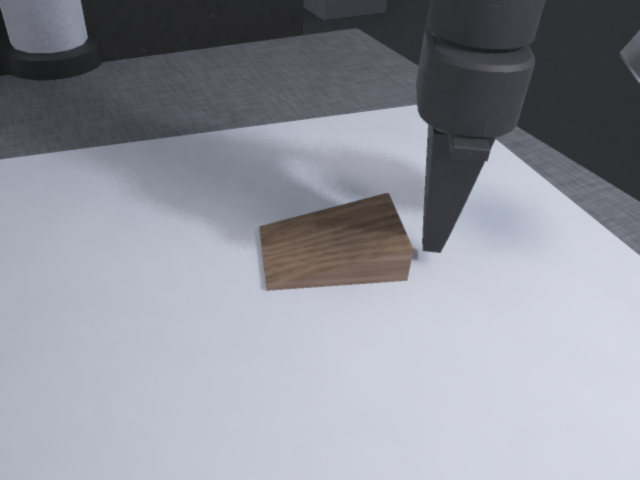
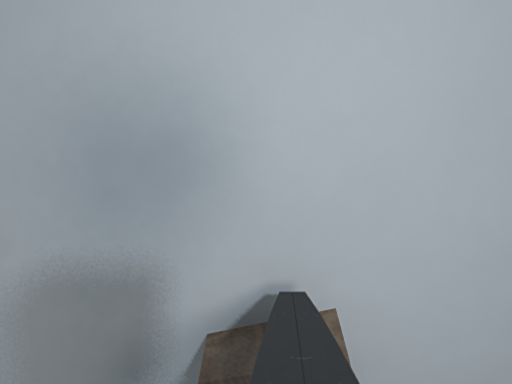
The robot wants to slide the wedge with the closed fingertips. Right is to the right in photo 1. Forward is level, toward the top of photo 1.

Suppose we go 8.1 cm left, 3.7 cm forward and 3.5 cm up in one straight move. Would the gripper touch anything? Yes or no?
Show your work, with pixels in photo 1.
Path of the gripper's tip: (430, 248) to (297, 159)
Height above the table: 1.0 cm to 4.5 cm
After 1.3 cm, a finger hits the wedge at (404, 230).
Answer: Yes
